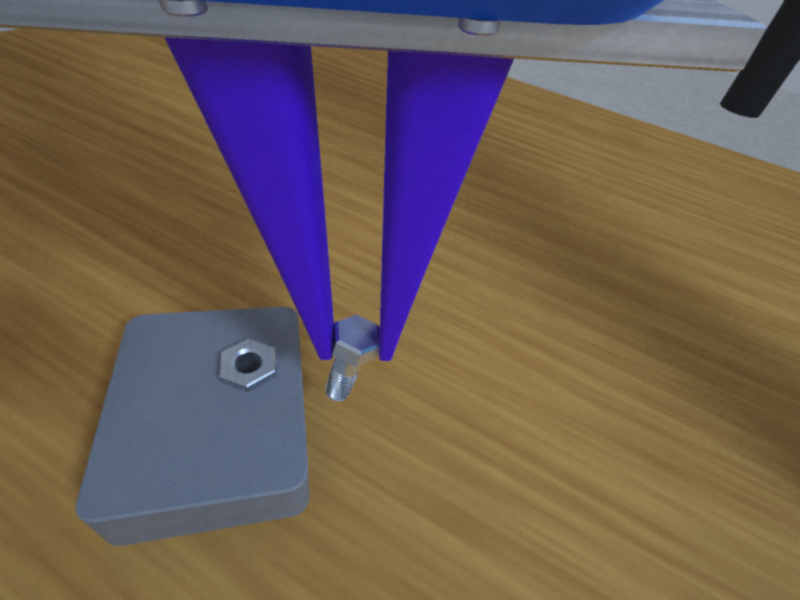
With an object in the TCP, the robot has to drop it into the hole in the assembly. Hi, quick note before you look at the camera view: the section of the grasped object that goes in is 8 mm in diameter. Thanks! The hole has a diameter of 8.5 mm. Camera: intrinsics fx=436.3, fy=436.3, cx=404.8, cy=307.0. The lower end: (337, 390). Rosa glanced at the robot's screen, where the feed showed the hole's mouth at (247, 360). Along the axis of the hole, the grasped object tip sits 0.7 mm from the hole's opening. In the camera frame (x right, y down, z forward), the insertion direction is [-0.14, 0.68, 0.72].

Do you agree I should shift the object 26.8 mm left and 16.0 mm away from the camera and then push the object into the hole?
No. Tilt the object's top 9.3° left, pivoting on its lower end. Then make that move, and slide it straight in.
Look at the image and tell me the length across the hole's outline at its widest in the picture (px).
28
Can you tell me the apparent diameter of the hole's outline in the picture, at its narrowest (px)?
21
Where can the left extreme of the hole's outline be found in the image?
(233, 362)
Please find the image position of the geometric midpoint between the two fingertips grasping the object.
(356, 348)
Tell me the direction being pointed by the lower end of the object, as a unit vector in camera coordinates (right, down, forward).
[-0.30, 0.66, 0.69]
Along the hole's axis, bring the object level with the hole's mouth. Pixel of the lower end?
(337, 392)
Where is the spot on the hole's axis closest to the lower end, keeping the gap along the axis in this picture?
(247, 359)
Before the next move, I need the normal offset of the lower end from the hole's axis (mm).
31.2
